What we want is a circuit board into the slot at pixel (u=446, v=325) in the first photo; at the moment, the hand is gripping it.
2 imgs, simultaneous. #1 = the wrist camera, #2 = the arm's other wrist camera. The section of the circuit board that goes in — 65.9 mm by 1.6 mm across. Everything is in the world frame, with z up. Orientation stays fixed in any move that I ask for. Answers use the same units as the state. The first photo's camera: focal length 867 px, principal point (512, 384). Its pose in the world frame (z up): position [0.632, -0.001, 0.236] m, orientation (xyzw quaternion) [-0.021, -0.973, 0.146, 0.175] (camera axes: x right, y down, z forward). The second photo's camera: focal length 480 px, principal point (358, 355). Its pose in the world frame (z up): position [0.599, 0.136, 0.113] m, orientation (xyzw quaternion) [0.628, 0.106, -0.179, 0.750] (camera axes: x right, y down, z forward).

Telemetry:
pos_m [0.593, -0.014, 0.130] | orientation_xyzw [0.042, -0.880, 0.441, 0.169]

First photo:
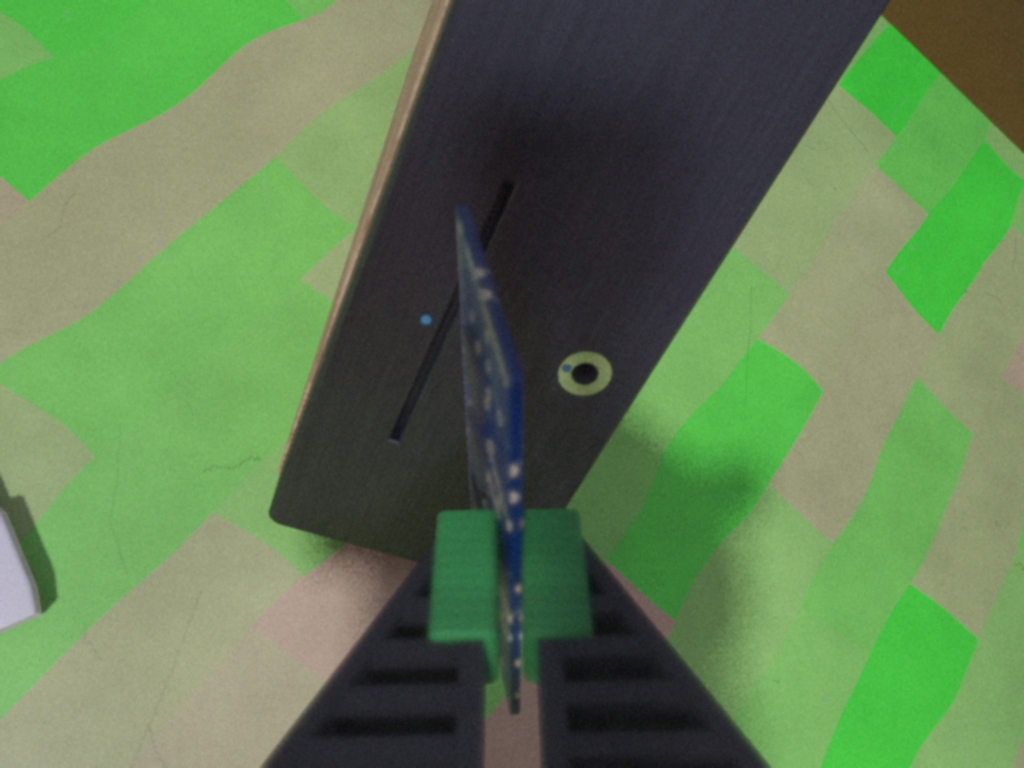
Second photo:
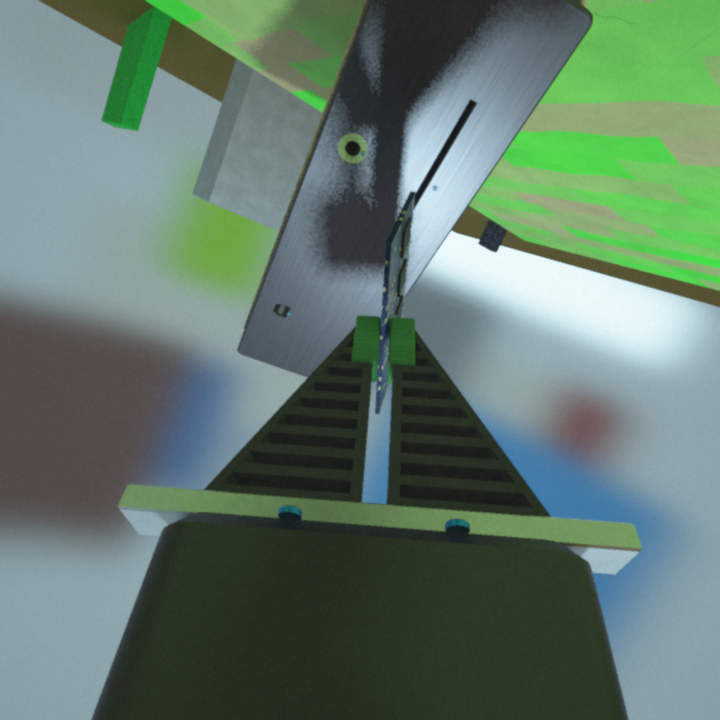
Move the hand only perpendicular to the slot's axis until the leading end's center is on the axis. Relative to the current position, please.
[0.003, 0.009, -0.014]
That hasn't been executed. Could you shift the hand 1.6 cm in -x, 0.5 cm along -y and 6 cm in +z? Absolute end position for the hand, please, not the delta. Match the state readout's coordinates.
[0.577, -0.019, 0.190]
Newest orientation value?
[0.042, -0.880, 0.441, 0.169]
